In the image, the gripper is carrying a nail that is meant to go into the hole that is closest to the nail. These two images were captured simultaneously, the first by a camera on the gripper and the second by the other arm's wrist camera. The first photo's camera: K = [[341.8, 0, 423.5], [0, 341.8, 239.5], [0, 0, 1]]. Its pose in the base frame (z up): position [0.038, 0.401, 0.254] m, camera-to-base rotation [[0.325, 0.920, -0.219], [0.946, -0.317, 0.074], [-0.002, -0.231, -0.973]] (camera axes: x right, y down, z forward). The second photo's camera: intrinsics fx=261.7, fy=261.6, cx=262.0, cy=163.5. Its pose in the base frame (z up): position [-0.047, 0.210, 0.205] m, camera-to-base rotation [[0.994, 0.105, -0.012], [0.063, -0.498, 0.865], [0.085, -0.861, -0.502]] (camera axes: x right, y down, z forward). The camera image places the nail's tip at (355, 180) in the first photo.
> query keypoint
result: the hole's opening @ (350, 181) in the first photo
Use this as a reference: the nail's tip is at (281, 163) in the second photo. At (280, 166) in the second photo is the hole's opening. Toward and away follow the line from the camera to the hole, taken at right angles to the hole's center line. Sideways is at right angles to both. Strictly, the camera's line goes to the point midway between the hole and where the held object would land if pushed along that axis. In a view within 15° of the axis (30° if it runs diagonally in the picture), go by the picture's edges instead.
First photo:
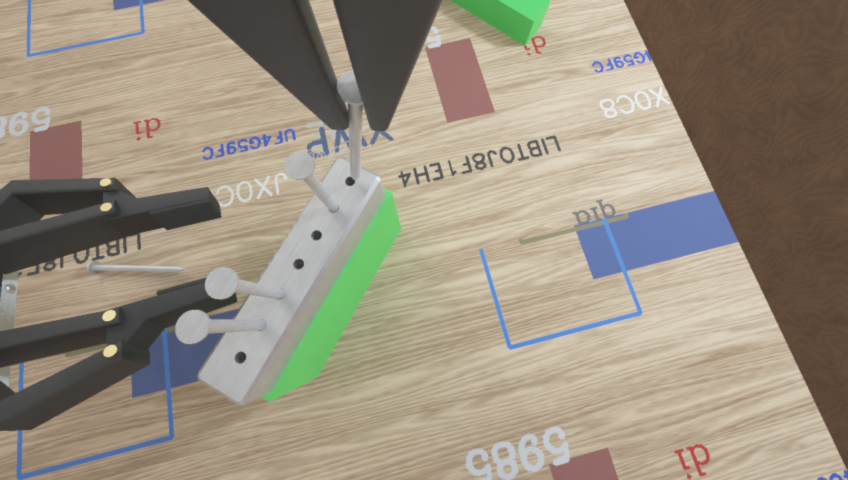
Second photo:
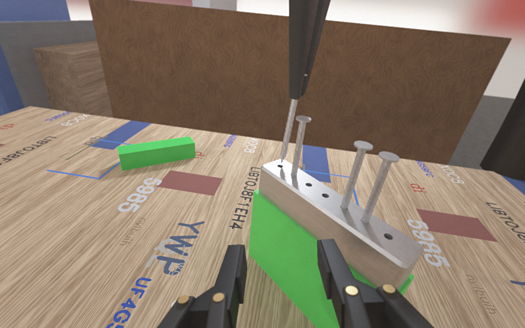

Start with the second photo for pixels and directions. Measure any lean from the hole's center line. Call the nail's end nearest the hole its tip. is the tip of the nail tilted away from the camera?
no
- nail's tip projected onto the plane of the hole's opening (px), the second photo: (281, 164)
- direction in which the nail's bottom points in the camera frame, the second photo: [-0.17, 0.93, 0.34]
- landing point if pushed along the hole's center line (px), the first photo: (355, 181)
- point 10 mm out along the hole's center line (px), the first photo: (345, 172)
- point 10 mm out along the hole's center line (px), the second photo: (281, 155)
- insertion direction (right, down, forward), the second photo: [-0.08, 0.86, 0.50]
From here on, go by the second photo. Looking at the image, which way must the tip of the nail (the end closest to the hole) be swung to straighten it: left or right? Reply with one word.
right
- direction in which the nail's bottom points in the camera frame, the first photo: [-0.19, 0.21, 0.96]
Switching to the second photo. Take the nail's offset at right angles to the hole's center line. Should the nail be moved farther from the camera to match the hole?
No
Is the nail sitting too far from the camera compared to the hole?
Yes
